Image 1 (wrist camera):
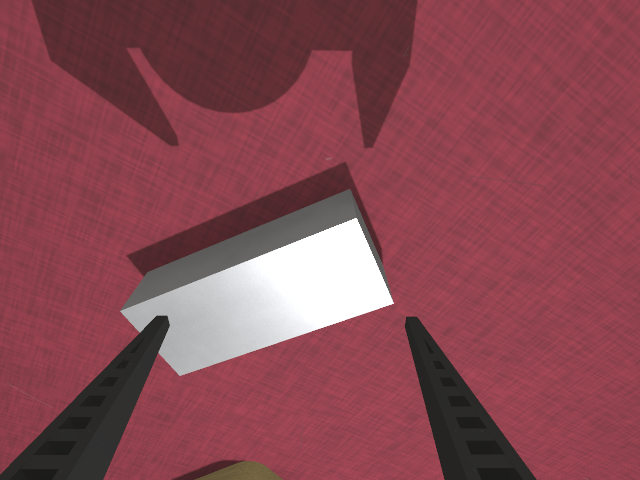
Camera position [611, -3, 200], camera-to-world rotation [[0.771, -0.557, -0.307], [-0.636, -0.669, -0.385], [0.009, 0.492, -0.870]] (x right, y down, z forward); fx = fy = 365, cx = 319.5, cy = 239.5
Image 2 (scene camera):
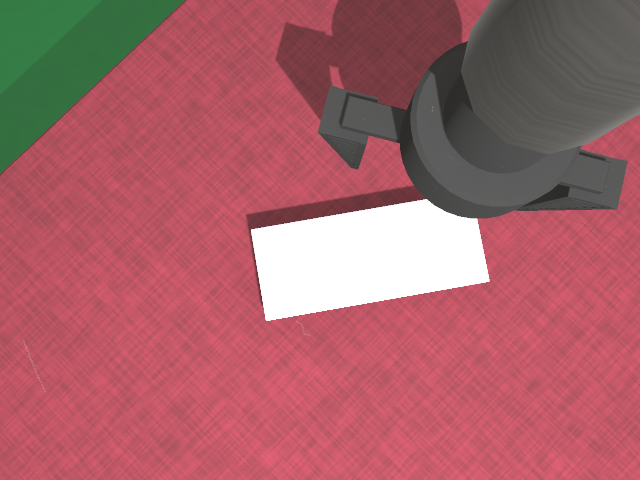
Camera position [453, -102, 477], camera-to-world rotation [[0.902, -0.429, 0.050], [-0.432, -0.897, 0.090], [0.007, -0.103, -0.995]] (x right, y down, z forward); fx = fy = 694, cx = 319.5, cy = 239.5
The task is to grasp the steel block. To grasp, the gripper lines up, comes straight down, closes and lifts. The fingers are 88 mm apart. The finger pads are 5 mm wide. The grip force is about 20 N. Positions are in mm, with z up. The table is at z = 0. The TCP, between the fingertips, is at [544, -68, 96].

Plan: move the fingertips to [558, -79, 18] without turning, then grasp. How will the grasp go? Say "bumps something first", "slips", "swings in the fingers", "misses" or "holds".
slips

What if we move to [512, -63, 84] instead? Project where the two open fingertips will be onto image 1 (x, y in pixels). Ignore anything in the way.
[121, 331] and [330, 332]

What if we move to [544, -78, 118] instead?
[169, 384] and [436, 385]

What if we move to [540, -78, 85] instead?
[191, 320] and [405, 320]

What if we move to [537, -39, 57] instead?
[138, 229] and [338, 230]

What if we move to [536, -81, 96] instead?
[182, 348] and [407, 349]

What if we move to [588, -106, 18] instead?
[322, 225] and [479, 226]

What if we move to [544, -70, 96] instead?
[172, 323] and [407, 323]
